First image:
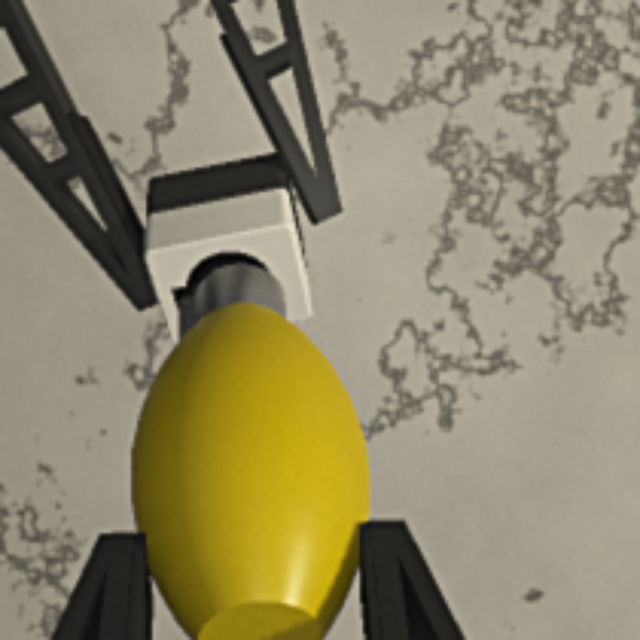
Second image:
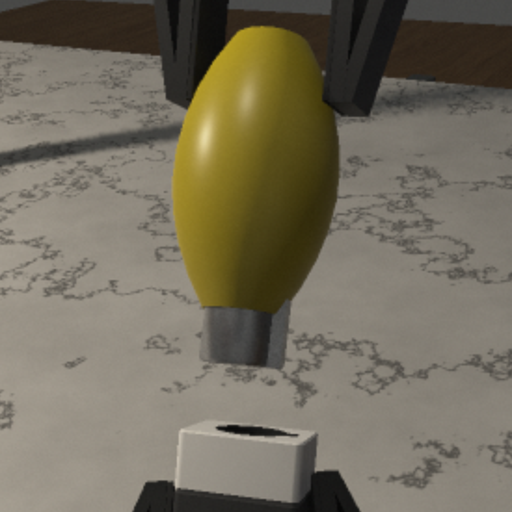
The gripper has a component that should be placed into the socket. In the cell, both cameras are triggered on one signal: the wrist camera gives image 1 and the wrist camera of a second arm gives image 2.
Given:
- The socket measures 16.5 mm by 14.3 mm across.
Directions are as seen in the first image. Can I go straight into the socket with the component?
Not yet. Swing the component's back end 5° toward the camera, pivoting on its tip. Move the component 1 mm left and 7 mm away from the camera. Then slide it straight in.
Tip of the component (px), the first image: (239, 297)
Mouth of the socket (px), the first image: (230, 287)
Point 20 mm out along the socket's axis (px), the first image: (233, 364)
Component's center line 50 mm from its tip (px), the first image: (255, 559)
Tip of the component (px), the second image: (234, 364)
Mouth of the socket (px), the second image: (251, 430)
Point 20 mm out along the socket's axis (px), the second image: (260, 329)
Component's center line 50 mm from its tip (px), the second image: (264, 104)
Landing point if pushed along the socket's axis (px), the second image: (229, 433)
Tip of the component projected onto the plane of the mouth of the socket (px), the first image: (237, 249)
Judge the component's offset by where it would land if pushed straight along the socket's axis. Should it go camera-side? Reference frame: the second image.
No.
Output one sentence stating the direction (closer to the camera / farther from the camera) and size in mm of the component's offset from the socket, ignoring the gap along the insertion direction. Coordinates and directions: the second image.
The component is 6 mm closer to the camera.
